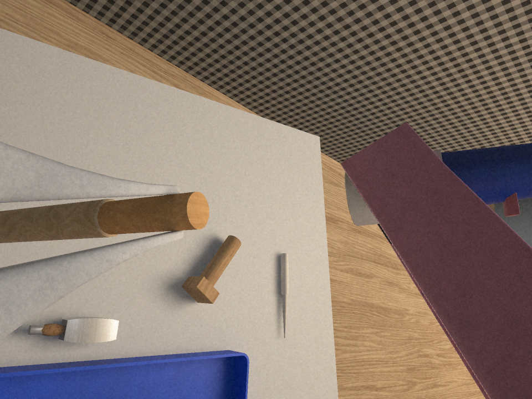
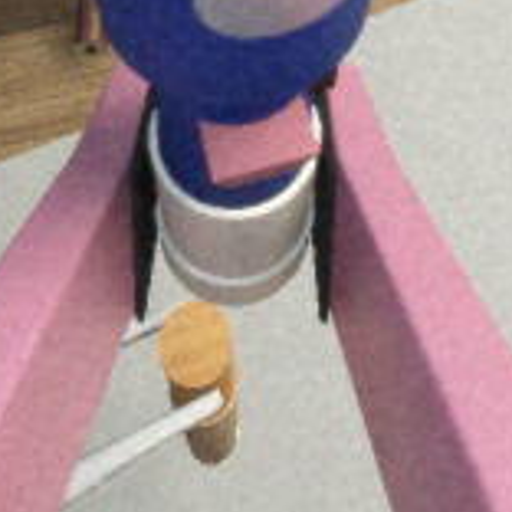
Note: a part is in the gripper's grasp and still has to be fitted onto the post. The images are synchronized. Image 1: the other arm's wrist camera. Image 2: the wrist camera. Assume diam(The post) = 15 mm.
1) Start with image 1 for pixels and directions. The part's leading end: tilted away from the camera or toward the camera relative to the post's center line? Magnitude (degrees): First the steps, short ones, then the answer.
Leading end at [352, 194]
50 mm back along its center line: [519, 171]
If it were straight, that would be at [521, 179]
The difference has a component of 0.6 px away from the camera
At about 0.69 px/mm, that's 0.6 / 0.69 = 0.9 mm
Its rear end leans asin(0.9 / 50) = 1° that way, so its leading end points toward the camera
Final answer: Toward, 1 degree
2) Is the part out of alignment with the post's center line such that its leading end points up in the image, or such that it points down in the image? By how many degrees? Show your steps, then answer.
Leading end at [352, 194]
50 mm back along its center line: [519, 171]
If it were straight, that would be at [521, 179]
The difference has a component of 7.9 px up in the image
At about 3.36 px/mm, that's 7.9 / 3.36 = 2.4 mm
Its rear end leans asin(2.4 / 50) = 3° that way, so its leading end points down in the image
Final answer: Down, 3 degrees
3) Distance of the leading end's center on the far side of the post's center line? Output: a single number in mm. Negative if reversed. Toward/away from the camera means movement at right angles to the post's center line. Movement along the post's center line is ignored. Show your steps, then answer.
Leading end at [352, 194], post at [198, 210]
Gap along the axis ≈ 59.1 mm
Pushed straight on, it lands at [211, 206]
Its miss has a component of 13.0 px away from the camera
Scale that way ≈ 1.4 px/mm
Offset = 13.0 / 1.4 = 9.3 mm
Final answer: +9.3
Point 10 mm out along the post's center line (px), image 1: [220, 208]
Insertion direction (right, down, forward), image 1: [-0.90, 0.08, 0.42]
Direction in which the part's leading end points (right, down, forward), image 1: [-0.91, 0.13, 0.40]
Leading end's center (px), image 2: [235, 222]
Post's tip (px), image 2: [195, 342]
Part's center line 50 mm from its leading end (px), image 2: [234, 37]
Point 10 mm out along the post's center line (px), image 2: [193, 331]
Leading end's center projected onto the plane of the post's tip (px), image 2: [236, 316]
